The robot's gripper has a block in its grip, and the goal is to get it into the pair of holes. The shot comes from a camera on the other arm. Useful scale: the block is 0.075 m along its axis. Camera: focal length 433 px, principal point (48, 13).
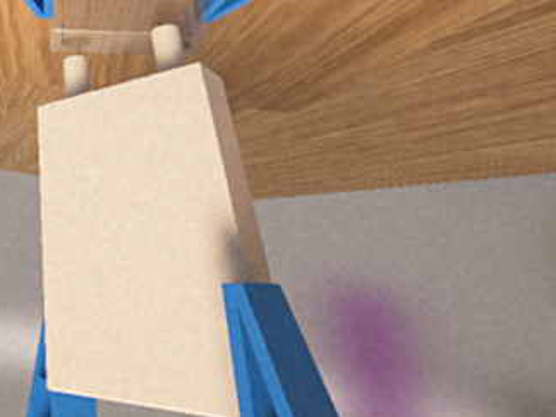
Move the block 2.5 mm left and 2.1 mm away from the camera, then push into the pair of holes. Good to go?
No. That move goes the wrong way. Tilt the block's tail end 4° left, pivoting on its leading end. Roll it 41° clockwise, as seen from its tail end. Move the block 2.5 mm right and 2.1 mm away from the camera. Then push it straight in.

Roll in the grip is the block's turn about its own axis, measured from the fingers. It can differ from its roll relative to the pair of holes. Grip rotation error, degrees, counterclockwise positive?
-19°

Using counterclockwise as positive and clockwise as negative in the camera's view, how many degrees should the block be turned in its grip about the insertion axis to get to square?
+19°
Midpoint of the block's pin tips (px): (117, 44)
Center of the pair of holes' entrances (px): (126, 44)
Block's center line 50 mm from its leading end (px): (144, 249)
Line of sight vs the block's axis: 66°
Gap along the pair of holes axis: 1.0 mm
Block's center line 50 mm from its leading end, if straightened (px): (130, 249)
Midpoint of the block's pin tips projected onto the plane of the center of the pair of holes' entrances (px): (117, 41)
